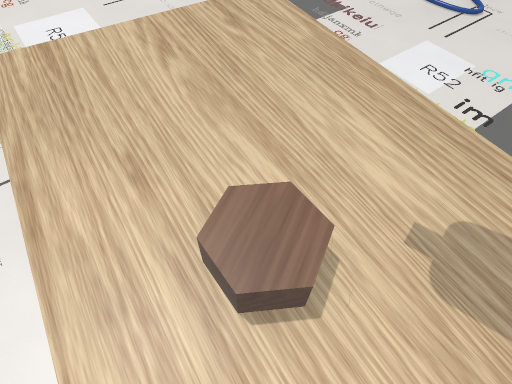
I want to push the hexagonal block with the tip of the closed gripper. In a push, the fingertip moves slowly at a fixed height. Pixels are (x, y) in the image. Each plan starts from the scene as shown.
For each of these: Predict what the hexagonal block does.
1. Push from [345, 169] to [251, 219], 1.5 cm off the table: It slides, and turns counterclockwise by about 30° (seen from above).
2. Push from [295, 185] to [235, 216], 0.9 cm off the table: It slides, and turns counterclockwise by about 35° (seen from above).
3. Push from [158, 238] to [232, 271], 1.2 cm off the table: It slides, and turns counterclockwise by about 25° (seen from above).
